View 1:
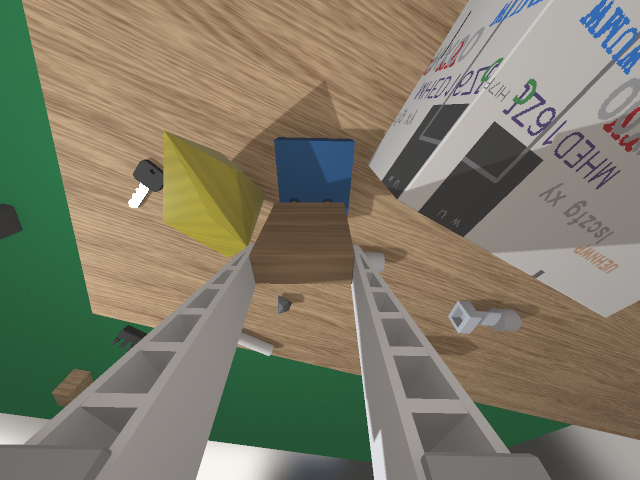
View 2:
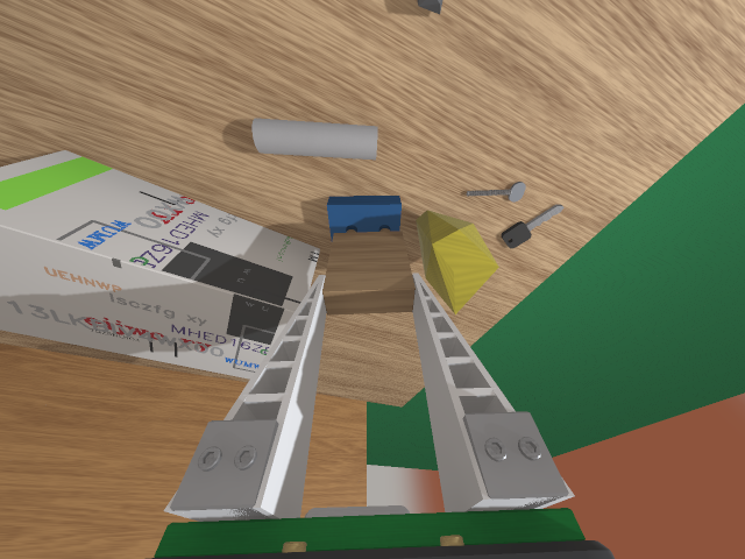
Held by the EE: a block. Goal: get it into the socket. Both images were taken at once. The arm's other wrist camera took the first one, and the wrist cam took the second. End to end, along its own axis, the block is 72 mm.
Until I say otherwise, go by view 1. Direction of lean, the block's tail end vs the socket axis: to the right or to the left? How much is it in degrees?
0°
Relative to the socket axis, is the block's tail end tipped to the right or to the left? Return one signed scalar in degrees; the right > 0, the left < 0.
0
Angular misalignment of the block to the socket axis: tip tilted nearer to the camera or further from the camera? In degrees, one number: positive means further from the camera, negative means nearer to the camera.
-1
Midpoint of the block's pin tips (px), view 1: (310, 206)
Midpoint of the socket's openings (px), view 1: (311, 203)
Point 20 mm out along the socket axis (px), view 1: (309, 214)
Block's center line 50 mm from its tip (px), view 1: (306, 244)
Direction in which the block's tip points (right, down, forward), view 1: [0.01, -0.55, 0.84]
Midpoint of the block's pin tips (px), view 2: (368, 233)
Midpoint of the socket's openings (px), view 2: (368, 230)
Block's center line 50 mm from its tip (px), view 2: (368, 276)
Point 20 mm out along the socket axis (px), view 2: (368, 244)
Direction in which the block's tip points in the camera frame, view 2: [-0.03, -0.64, 0.76]
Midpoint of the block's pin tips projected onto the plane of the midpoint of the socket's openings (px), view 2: (368, 230)
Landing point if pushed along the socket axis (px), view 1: (311, 203)
